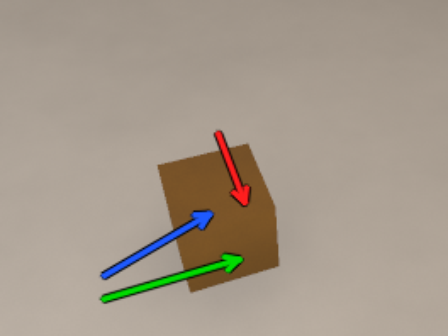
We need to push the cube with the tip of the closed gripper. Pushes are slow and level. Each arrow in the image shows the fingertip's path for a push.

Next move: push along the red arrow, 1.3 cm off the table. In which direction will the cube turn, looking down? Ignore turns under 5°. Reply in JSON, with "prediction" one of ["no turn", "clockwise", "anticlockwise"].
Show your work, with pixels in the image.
The push goes from (218, 133) to (245, 202).
In the image, it goes mostly down.
The center of mass is at (219, 216). Projected to the push's height, it's at (221, 225).
The push's line passes right of the center of mass.
Pushing down, right of the center of mass, turns it clockwise.
Answer: {"prediction": "clockwise"}
